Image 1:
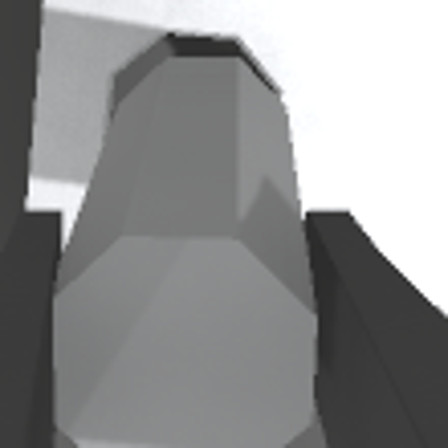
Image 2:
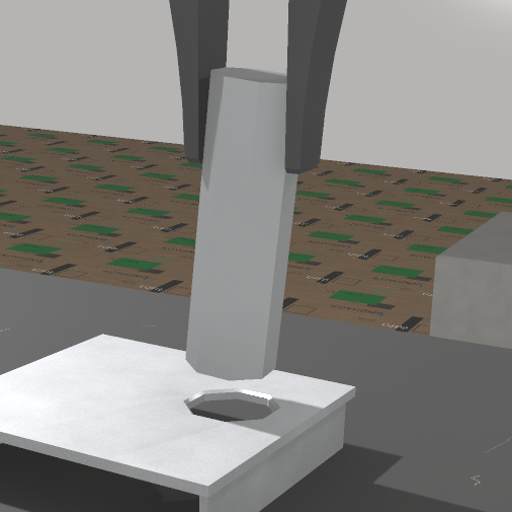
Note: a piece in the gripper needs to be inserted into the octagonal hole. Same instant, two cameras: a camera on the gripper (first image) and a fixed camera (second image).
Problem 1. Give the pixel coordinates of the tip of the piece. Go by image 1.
(201, 139)
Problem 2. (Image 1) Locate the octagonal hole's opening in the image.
(191, 117)
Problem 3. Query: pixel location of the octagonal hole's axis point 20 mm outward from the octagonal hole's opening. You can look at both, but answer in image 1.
(197, 147)
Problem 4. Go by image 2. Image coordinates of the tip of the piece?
(230, 363)
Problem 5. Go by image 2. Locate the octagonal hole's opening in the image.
(231, 404)
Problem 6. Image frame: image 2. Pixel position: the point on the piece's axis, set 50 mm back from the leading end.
(245, 220)
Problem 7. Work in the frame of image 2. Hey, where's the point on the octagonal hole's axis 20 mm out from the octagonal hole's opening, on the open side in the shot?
(233, 348)
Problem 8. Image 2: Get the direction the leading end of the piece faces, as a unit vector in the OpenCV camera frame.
[-0.11, 0.94, 0.33]
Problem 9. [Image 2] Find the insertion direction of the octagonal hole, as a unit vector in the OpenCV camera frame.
[-0.05, 0.96, 0.29]
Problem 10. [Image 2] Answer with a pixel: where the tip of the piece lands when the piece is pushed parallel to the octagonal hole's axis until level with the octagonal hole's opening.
(229, 403)
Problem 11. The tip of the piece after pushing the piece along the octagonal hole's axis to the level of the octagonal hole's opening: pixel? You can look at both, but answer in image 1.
(197, 118)
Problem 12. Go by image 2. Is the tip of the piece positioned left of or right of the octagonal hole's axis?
Left
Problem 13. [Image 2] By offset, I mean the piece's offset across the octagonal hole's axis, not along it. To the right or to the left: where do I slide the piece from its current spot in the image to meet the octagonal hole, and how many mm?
To the right, 0.9 mm
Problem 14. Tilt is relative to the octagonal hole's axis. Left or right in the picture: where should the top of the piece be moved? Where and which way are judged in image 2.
Left
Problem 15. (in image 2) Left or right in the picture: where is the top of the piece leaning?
Right
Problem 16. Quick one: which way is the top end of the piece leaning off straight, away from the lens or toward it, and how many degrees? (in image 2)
Toward the lens, 2.9°
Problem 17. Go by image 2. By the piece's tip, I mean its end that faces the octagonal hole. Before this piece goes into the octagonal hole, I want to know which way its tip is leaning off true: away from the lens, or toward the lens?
Away from the lens
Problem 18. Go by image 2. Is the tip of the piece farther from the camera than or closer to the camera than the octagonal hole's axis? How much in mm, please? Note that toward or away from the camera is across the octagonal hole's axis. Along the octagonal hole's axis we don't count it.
Farther, 0.6 mm
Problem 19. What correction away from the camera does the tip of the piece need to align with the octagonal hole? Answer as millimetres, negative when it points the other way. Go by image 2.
-0.6
